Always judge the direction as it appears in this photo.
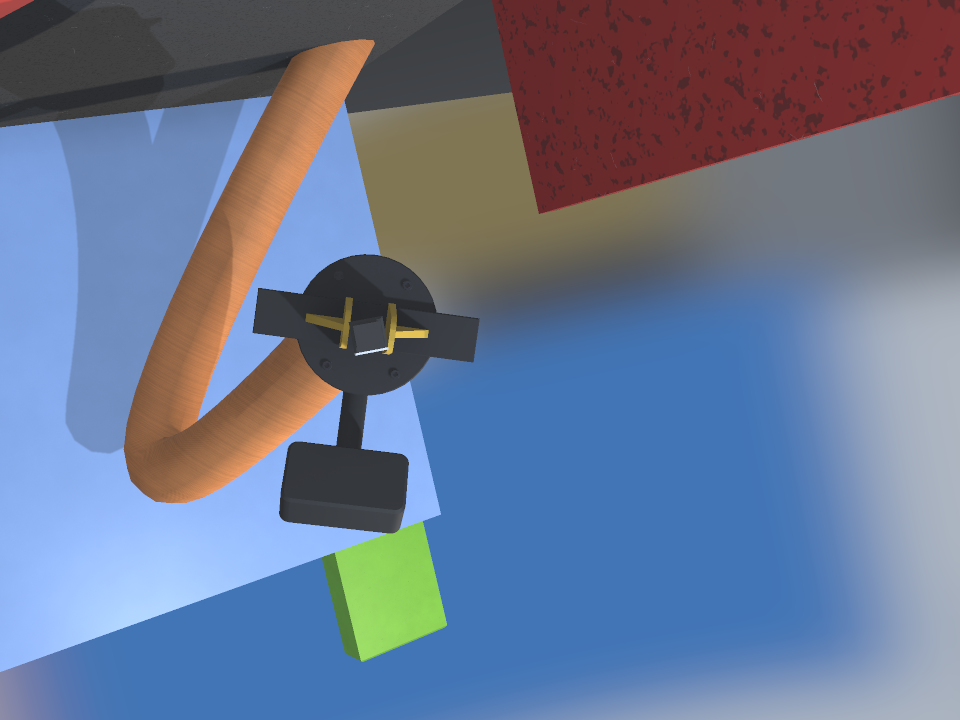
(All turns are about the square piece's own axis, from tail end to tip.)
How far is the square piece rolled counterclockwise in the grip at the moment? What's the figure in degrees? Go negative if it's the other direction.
18
